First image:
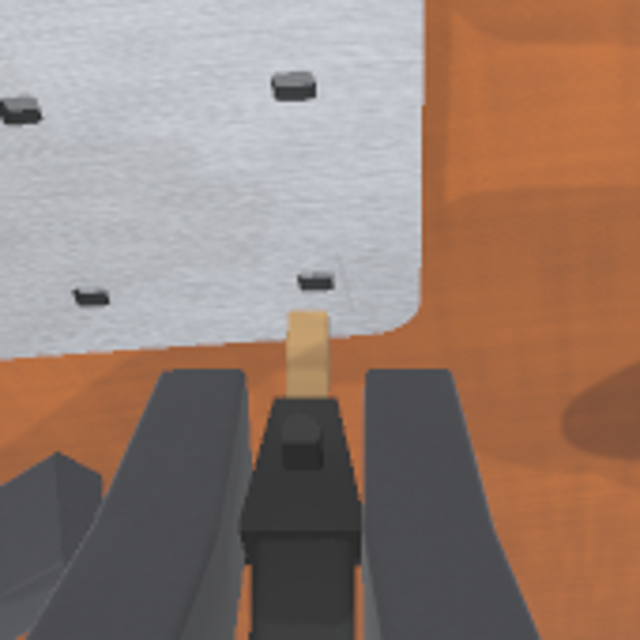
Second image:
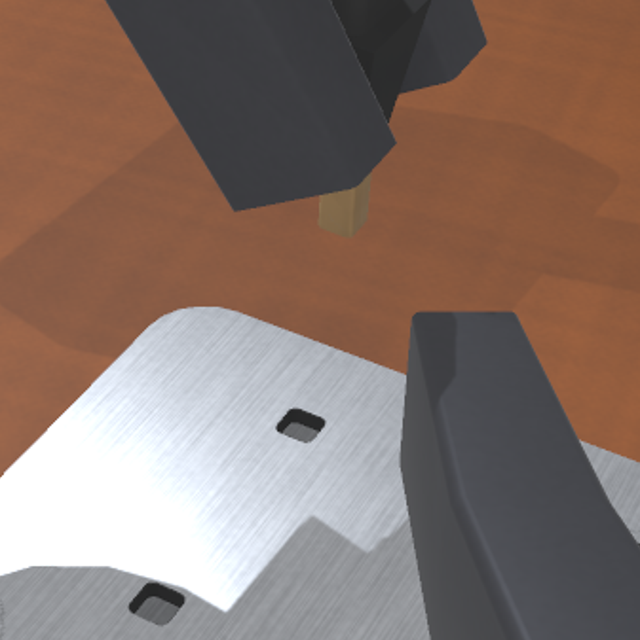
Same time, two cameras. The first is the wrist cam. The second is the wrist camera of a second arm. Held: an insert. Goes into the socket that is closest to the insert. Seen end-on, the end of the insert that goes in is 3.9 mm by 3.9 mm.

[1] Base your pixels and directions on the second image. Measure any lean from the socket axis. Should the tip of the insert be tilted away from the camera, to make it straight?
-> No
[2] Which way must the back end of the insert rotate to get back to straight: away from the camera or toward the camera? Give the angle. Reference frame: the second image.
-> Away from the camera, 3°
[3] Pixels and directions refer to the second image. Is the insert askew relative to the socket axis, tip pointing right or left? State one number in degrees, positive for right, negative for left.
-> 0
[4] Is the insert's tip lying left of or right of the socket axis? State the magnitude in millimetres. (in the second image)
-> Right, 2.8 mm
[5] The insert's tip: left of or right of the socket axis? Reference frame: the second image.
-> Right
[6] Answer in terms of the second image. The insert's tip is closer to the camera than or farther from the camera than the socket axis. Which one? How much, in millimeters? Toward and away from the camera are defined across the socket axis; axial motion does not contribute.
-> Closer, 0.4 mm
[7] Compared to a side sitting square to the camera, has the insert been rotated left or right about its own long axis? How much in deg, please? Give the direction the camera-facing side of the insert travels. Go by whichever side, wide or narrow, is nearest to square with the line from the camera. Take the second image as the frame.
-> Left, 26 degrees
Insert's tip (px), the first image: [308, 320]
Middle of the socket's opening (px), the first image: [293, 87]
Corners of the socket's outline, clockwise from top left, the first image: [271, 74], [313, 71], [315, 99], [274, 102]
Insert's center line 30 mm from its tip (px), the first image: [303, 620]
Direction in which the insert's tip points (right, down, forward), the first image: [-0.01, -0.92, 0.40]
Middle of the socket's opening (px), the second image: [300, 425]
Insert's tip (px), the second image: [342, 223]
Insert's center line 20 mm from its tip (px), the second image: [356, 43]
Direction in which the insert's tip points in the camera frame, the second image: [0.00, 0.68, 0.73]
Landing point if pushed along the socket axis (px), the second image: [326, 429]
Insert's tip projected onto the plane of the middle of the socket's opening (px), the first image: [303, 103]
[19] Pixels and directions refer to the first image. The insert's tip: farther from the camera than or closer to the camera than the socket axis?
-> Farther
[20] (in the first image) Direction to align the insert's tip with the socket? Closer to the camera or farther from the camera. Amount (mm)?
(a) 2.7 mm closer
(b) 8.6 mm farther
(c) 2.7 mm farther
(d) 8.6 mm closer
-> a
